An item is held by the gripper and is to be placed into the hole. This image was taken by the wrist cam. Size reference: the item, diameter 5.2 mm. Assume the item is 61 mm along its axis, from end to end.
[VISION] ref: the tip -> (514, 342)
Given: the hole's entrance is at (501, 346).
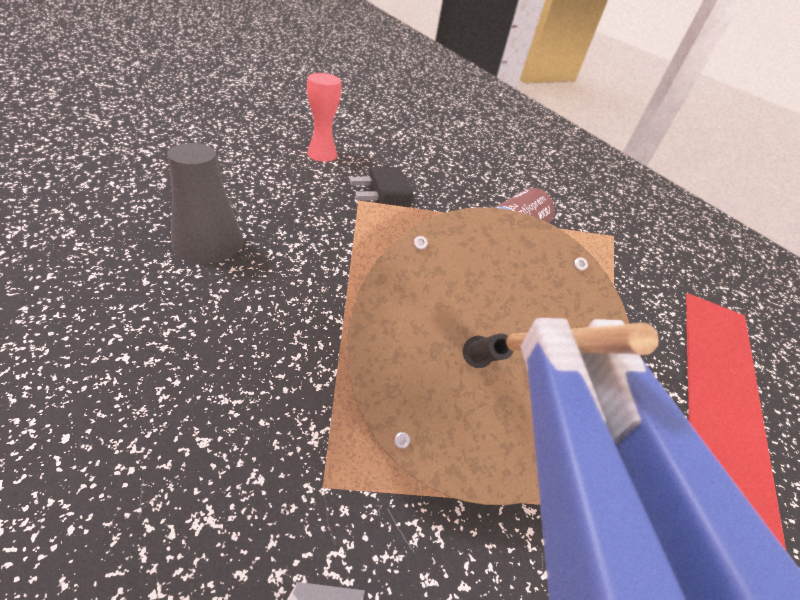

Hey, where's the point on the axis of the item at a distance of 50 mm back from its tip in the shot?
(606, 339)

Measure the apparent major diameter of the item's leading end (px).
17 px

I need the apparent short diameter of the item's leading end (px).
17 px

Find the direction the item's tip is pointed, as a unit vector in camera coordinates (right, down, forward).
[-0.09, 0.11, 0.99]

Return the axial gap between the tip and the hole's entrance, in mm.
20.0 mm

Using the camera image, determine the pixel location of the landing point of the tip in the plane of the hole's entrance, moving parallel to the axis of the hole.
(493, 347)

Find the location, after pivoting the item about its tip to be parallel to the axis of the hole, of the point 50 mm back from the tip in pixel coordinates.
(611, 319)

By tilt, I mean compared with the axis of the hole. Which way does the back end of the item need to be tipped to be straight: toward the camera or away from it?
The back end needs to be tipped away from the camera.

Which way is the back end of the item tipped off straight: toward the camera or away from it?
The back end is tipped toward the camera.

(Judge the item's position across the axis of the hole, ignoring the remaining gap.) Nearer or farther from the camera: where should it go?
farther
